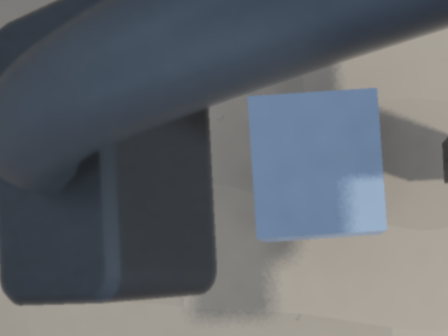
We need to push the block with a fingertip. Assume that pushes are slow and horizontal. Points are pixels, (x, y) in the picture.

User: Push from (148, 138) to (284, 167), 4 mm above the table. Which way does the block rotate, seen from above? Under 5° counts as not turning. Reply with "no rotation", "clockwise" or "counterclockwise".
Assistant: no rotation
